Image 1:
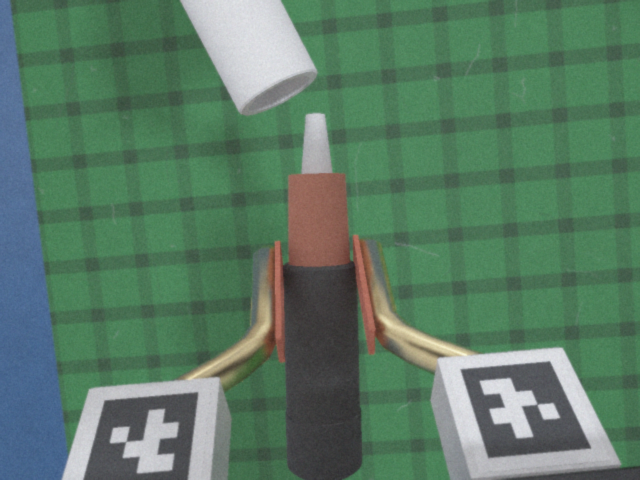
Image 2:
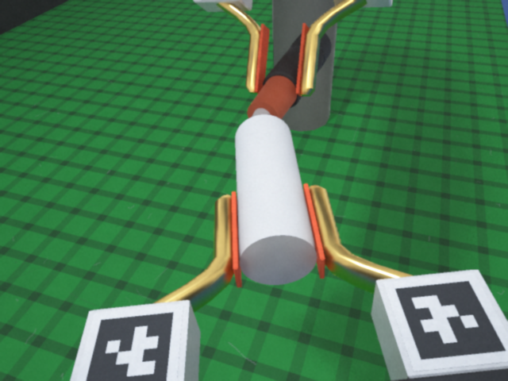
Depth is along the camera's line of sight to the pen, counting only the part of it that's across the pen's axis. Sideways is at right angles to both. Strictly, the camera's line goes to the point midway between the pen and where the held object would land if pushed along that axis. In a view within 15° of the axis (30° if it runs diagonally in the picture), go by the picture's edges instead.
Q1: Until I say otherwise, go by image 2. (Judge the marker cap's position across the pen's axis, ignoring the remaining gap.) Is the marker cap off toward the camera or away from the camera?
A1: toward the camera
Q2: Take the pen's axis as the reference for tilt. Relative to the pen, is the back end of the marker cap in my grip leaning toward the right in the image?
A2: Yes
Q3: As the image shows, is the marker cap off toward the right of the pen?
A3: Yes
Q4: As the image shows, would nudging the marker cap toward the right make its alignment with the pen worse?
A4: Yes
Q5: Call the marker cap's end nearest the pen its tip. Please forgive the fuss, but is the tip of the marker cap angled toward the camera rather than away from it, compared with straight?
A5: No
